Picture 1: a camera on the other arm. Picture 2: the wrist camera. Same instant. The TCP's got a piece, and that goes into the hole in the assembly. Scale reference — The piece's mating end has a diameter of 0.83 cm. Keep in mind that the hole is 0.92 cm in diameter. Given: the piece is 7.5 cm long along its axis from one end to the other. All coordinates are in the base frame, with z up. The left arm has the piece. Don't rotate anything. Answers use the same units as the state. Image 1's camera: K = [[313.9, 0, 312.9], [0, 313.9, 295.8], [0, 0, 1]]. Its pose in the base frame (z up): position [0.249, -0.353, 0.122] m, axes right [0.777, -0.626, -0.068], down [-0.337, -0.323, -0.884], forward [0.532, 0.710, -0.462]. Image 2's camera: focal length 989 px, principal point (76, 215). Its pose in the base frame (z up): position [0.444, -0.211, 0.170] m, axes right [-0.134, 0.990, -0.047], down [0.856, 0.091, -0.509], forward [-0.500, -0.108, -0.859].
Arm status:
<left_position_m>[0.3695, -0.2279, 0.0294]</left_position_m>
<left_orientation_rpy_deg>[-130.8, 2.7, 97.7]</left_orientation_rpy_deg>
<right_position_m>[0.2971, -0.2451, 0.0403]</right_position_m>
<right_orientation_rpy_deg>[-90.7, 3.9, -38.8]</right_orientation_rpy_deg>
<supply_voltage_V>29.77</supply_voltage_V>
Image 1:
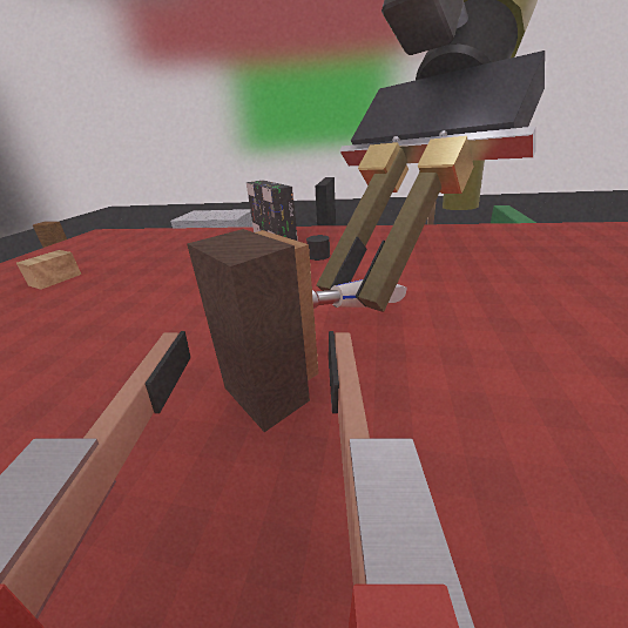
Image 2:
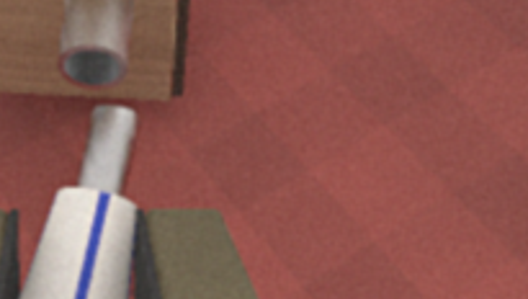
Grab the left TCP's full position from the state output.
[0.3695, -0.2279, 0.0294]
